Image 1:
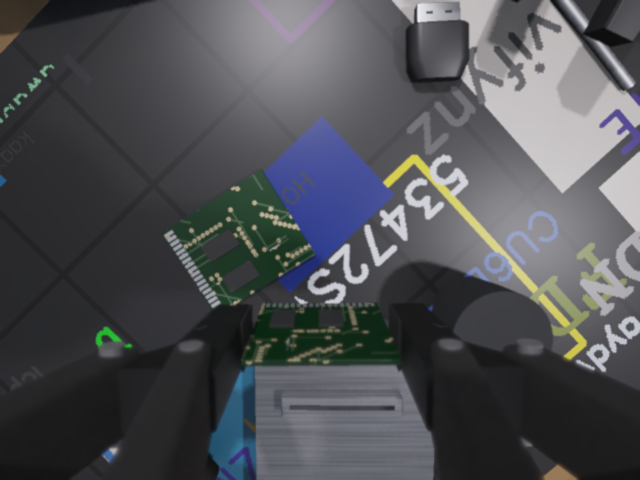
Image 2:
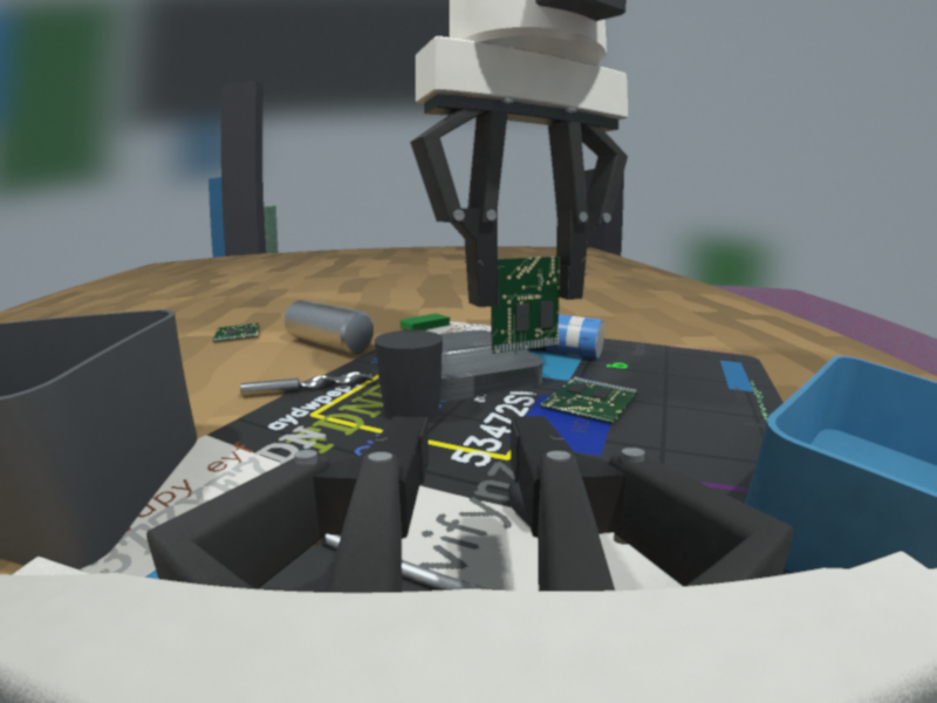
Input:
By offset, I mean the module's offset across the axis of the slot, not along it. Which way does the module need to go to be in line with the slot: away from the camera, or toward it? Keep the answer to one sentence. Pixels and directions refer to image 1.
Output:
It needs to go away from the camera.
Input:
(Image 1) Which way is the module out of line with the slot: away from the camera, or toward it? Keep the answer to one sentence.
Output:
It is out of line toward the camera.
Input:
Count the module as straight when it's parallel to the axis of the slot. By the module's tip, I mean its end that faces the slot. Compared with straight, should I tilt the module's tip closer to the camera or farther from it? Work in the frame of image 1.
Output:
Farther from the camera.
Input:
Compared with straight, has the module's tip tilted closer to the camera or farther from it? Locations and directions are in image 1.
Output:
Closer to the camera.
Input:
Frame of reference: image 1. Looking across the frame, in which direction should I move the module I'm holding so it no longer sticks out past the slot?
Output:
To the right.
